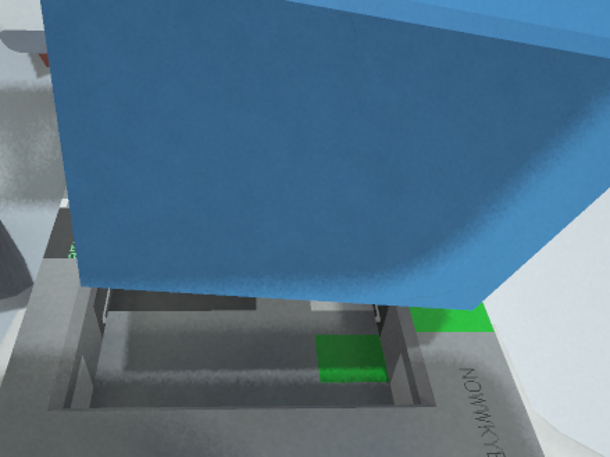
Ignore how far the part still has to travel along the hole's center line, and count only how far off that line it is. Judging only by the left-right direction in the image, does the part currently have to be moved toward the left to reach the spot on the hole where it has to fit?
Yes
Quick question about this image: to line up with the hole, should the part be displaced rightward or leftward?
It should be displaced leftward.
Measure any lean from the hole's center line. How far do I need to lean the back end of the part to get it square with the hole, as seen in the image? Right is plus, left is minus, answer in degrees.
-11°
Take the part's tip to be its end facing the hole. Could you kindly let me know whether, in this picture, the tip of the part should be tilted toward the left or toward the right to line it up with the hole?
The tip should be tilted toward the right.
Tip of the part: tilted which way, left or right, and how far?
11° to the left
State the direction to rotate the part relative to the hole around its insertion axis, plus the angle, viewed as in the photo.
clockwise, 3°
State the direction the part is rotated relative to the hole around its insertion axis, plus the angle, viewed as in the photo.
counterclockwise, 3°
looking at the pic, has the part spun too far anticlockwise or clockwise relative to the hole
anticlockwise
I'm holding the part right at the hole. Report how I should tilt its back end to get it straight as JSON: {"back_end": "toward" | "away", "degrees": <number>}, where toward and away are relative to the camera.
{"back_end": "away", "degrees": 14}
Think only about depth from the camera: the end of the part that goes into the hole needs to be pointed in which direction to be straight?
Toward the camera
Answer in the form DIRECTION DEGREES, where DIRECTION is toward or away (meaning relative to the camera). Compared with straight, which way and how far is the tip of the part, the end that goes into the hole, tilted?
away 14
